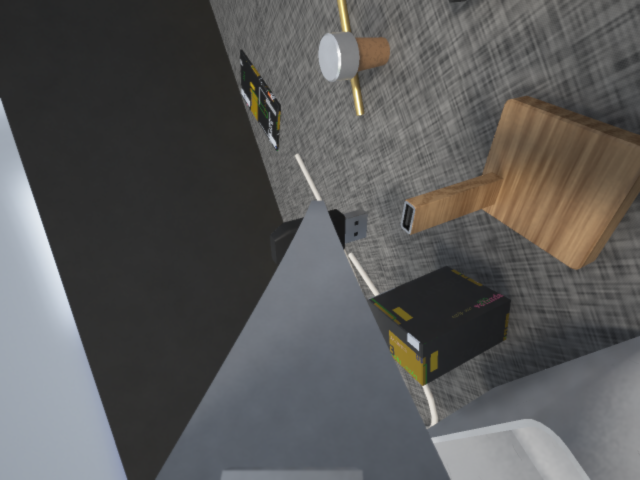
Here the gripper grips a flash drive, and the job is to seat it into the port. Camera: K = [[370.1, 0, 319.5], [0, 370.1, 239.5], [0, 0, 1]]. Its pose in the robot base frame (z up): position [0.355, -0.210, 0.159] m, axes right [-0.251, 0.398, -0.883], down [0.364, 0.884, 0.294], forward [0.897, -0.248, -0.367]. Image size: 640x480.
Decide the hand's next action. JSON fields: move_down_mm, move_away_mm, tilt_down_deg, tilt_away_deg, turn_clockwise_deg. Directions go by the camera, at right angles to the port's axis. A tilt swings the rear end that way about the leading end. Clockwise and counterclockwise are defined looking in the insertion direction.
{"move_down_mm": 3.8, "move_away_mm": -3.7, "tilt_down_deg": 2, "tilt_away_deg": 2, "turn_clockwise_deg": 7}
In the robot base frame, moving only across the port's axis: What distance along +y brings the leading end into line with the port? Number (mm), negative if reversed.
4.6
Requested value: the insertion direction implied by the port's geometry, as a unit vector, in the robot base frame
[0.00, 0.00, -1.00]
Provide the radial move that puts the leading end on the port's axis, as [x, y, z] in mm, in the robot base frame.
[-2.6, 4.6, 0.0]
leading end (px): (364, 223)
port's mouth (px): (407, 217)
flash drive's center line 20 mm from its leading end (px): (323, 235)
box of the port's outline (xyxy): [402, 203, 413, 231]
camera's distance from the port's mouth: 16.6 cm
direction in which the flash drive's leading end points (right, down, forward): [0.88, -0.26, 0.41]
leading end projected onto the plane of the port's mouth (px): (400, 211)
